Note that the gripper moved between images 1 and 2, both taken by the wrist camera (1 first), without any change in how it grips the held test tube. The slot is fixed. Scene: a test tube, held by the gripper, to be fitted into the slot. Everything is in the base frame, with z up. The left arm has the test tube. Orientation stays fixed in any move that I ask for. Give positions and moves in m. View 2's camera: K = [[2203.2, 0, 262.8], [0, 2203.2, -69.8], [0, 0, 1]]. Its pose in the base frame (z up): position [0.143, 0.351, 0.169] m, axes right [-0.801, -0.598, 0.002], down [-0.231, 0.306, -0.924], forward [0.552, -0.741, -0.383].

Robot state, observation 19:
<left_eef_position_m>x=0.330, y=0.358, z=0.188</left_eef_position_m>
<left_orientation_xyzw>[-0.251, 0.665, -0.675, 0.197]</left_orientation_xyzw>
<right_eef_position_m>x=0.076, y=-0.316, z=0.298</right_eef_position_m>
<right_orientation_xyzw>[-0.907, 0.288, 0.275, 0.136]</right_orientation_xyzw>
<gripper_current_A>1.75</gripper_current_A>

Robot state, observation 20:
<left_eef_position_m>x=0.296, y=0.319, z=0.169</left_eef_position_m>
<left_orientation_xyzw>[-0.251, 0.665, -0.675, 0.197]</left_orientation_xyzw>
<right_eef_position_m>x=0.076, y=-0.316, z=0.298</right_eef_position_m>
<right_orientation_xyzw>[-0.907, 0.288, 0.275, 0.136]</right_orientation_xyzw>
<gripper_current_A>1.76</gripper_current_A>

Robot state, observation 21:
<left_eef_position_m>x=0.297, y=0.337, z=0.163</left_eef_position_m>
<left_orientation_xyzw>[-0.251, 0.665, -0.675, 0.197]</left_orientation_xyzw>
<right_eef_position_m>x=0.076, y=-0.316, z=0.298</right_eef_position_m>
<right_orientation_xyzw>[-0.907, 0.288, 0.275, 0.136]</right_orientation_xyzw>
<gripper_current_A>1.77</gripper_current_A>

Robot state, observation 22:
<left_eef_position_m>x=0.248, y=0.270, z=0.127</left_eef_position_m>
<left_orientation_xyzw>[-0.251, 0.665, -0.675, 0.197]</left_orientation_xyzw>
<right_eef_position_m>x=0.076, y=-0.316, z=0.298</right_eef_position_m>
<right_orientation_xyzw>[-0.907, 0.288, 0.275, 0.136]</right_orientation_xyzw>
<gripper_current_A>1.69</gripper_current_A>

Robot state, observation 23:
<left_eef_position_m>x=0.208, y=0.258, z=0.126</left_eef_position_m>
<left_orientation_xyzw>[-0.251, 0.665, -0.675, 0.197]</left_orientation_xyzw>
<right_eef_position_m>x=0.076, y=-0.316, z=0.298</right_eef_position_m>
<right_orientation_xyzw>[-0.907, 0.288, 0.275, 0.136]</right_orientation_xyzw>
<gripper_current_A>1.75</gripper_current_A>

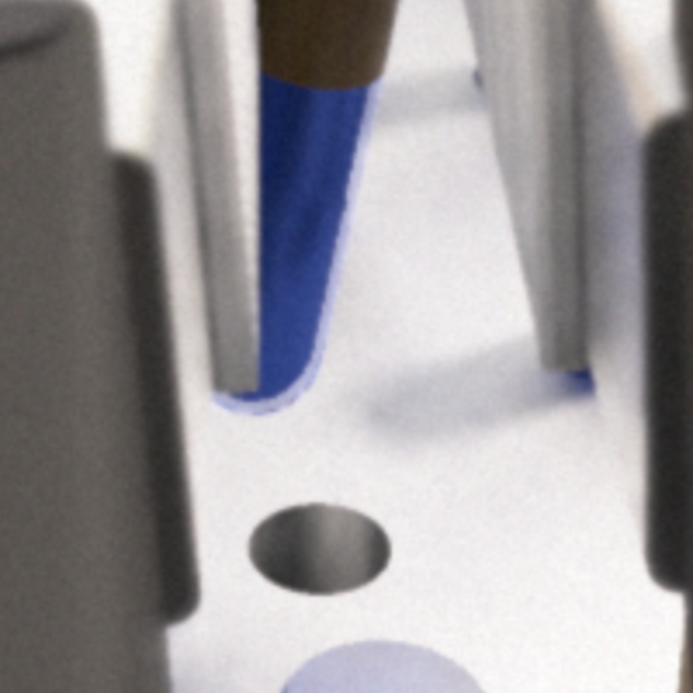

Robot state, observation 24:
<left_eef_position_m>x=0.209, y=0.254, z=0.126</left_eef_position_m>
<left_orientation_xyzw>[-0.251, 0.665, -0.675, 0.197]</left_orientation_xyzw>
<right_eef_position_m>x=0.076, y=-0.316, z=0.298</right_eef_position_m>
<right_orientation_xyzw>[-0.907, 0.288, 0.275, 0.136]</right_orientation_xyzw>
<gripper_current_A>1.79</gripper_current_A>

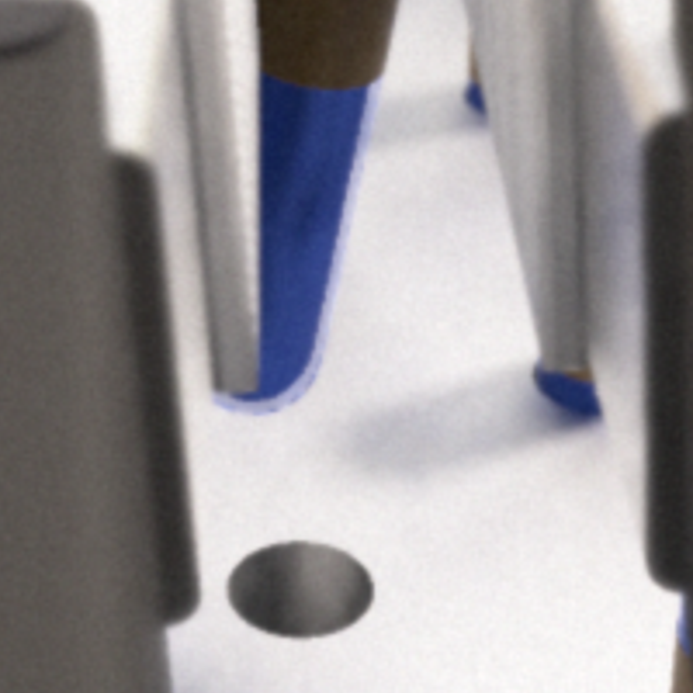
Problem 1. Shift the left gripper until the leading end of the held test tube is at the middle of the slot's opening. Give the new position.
x=0.204, y=0.255, z=0.115
